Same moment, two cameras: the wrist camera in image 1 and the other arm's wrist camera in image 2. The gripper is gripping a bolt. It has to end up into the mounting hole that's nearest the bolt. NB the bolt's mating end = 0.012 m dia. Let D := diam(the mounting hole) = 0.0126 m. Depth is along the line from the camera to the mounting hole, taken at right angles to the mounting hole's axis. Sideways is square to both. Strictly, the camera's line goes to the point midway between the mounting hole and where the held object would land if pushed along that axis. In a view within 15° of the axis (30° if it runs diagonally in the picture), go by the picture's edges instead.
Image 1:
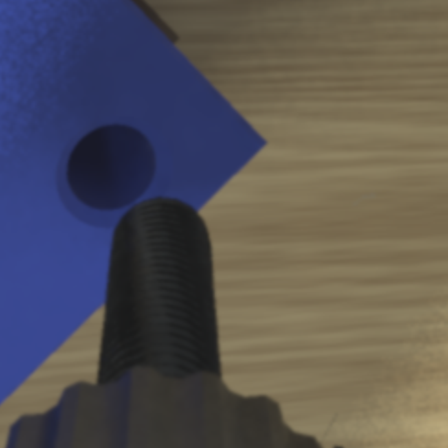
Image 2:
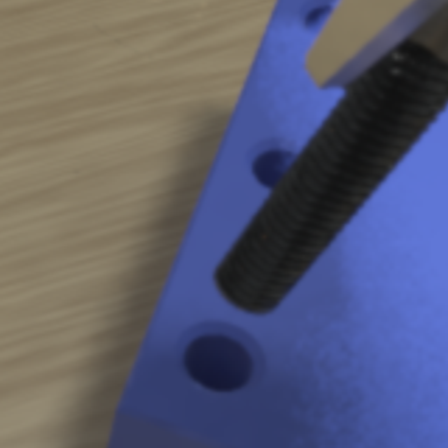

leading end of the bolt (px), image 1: [161, 241]
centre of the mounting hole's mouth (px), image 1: [115, 172]
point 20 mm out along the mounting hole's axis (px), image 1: [155, 233]
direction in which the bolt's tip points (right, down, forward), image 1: [-0.04, -0.24, 0.97]
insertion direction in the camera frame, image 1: [-0.32, -0.28, 0.91]
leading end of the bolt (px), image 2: [244, 288]
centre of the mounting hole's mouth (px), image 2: [219, 357]
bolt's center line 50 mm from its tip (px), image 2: [427, 57]
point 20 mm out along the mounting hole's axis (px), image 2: [242, 296]
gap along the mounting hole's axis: 22 mm
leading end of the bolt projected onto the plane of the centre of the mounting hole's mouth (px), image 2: [220, 357]
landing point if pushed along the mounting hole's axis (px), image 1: [115, 172]
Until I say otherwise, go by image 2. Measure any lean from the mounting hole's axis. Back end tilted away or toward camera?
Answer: away
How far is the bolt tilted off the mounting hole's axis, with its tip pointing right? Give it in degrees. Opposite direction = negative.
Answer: -13
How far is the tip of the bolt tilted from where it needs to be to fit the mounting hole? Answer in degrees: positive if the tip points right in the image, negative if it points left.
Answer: -13°
